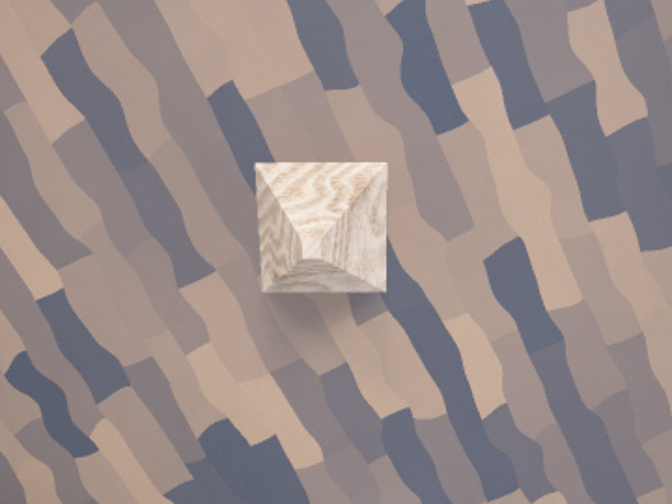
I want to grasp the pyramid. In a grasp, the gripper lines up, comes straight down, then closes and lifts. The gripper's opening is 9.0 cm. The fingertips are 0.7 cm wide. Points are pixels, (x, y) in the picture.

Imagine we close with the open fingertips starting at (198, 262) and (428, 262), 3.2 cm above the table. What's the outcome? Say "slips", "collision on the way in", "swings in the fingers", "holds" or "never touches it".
holds
